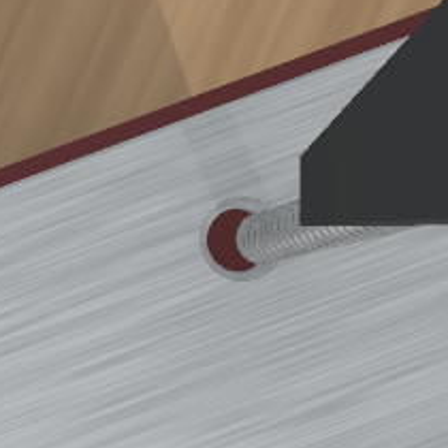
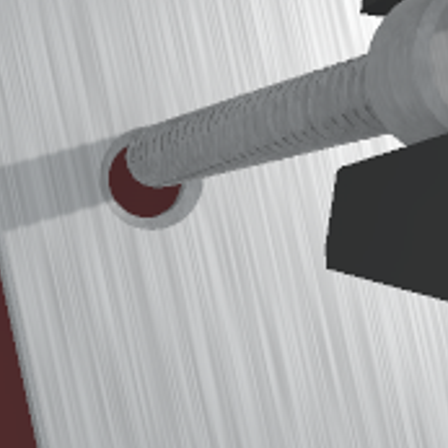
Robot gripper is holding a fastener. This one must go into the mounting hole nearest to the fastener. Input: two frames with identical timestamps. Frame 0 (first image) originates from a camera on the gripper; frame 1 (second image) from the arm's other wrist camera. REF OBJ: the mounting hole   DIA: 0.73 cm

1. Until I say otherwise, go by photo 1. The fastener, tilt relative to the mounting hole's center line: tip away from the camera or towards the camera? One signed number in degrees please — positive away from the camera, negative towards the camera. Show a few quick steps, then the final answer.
If it were straight, the fastener would be seen about 29° from end-on
It's seen about 29° from end-on
Its rear end leans 29 - 29 = 0°
Answer: 0
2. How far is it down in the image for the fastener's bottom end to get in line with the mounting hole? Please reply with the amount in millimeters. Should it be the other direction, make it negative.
-0.6
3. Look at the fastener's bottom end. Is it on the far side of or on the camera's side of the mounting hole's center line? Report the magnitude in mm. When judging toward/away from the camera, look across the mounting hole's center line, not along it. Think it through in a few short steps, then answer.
Photo 1: tip at (260, 239), mounting hole at (242, 238)
Photo 2: tip at (155, 156), mounting hole at (151, 177)
Let g be the gap along the axis, d the offset away from photo 1's camera, and s the offset downward in photo 1
s ≈ 0.6 mm
In photo 1 it looks 1.7 mm out along the axis: 0.47 g + 0.88 d = 1.7
In photo 2 it looks -1.8 mm across the axis (down is positive): -0.99 d + 0.11 s = -1.8
Solving: g = 0.1 mm, d = 1.9 mm
Answer: 1.9 mm to the far side
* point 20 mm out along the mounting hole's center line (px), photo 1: (350, 206)
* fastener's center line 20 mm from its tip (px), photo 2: (290, 118)
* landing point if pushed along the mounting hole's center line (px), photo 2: (154, 157)
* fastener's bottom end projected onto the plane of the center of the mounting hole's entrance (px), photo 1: (259, 239)
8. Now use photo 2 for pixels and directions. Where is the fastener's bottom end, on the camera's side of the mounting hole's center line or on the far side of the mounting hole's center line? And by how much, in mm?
0.8 mm to the far side
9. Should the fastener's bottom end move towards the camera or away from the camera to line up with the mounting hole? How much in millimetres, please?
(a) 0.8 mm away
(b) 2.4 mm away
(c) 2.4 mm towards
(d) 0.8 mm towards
d
